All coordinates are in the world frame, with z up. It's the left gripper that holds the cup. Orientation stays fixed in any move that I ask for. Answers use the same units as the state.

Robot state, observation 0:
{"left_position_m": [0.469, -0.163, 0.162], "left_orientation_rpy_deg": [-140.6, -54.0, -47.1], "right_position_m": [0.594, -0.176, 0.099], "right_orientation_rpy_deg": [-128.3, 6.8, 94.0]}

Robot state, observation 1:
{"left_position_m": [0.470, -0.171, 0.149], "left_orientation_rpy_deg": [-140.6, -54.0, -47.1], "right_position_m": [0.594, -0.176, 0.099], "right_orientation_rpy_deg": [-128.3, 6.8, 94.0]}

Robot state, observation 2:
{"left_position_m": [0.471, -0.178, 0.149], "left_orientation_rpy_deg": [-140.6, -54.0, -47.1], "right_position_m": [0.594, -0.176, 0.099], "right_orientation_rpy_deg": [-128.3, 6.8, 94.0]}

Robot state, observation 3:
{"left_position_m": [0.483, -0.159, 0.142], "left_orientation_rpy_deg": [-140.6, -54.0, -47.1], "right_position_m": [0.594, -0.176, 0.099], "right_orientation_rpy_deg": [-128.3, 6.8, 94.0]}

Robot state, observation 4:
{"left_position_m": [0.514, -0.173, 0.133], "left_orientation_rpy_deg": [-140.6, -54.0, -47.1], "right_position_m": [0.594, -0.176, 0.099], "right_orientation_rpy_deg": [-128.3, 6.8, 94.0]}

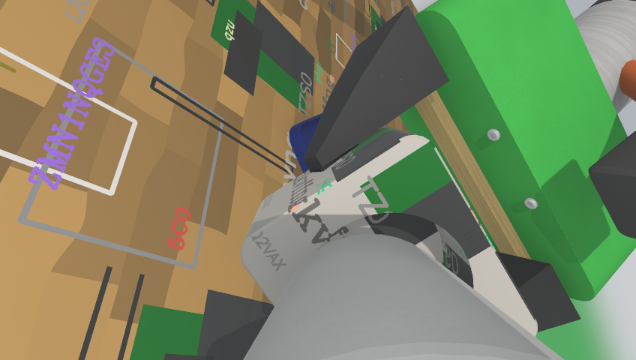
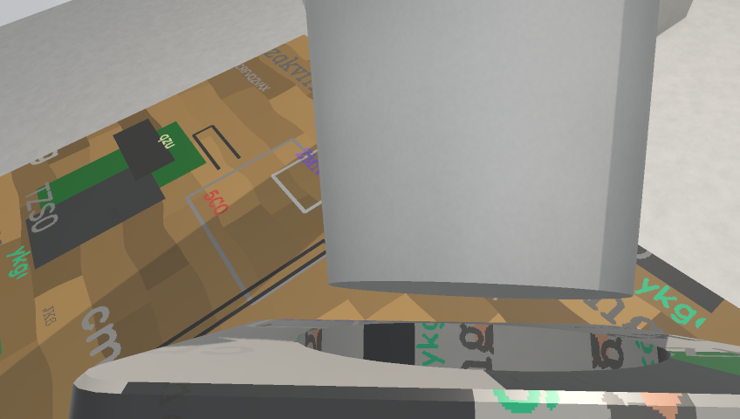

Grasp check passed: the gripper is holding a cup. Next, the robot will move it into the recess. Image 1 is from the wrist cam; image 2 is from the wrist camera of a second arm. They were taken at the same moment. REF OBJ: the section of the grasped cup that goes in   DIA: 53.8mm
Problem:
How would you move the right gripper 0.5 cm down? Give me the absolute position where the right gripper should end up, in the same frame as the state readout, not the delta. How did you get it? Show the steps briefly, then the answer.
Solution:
Now at [0.594, -0.176, 0.099]
Move by [0.000, 0.000, -0.005]
x: 0.594 + 0.000 = 0.594
y: -0.176 + 0.000 = -0.176
z: 0.099 - 0.005 = 0.094
Answer: [0.594, -0.176, 0.094]
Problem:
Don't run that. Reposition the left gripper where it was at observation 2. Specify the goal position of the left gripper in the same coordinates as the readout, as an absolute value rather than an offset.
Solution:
[0.471, -0.178, 0.149]
